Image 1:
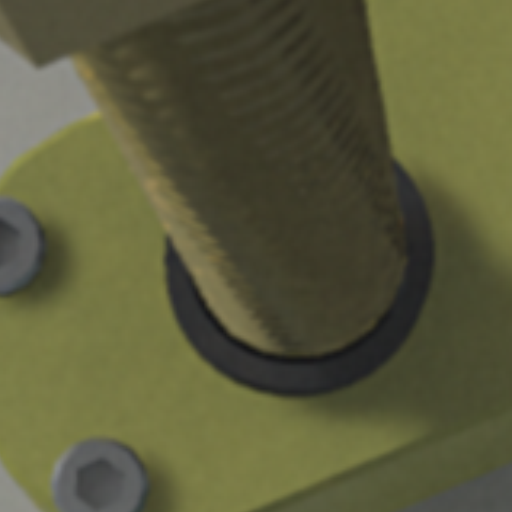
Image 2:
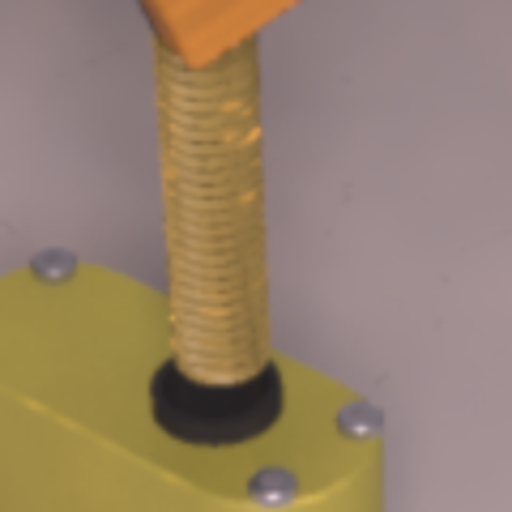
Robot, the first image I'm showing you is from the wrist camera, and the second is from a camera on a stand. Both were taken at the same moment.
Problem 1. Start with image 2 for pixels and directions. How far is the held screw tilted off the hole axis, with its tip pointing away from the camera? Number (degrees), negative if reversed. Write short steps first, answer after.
If it were straight, the held screw would be seen about 53° from end-on
It's seen about 45° from end-on
Its tail end leans 53 - 45 = 8° closer to the camera, so its tip points farther from the camera
So: 8

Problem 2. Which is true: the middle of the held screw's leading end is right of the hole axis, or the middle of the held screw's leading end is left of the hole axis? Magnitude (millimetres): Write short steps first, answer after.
Tip at (221, 352), hole at (216, 384)
Gap along the axis ≈ 4.4 mm
Pushed straight in, it lands at (223, 381)
Its miss has a component of 7.8 px right
Scale that way ≈ 8.37 px/mm
Offset = 7.8 / 8.37 = 0.9 mm
So: 0.9 mm right

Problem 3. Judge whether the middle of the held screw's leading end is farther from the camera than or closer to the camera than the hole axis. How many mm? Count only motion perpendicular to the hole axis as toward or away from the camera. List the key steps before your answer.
Image 2: tip at (221, 352), hole at (216, 384)
Image 1: tip at (303, 256), hole at (298, 254)
Let g be the gap along the axis, d the offset away from image 2's camera, and s the offset to the right in image 2
s ≈ 0.9 mm
In image 2 it looks 3.8 mm out along the axis: 0.79 g + 0.61 d = 3.8
In image 1 it looks 0.3 mm across the axis (right is positive): 0.97 d - 0.24 s = 0.3
Solving: g = 4.4 mm, d = 0.5 mm
So: 0.5 mm farther
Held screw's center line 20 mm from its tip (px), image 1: (264, 149)
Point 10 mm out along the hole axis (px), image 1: (305, 215)
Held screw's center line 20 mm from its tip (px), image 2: (215, 228)
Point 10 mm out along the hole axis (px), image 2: (211, 317)
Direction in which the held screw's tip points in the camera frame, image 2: [0.02, 0.63, 0.78]
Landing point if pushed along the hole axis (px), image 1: (300, 272)

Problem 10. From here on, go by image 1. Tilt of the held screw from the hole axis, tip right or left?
Right

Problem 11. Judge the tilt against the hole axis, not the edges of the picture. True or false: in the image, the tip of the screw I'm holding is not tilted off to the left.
True

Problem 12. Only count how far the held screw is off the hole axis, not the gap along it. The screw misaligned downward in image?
Yes

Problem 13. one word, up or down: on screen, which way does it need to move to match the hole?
up
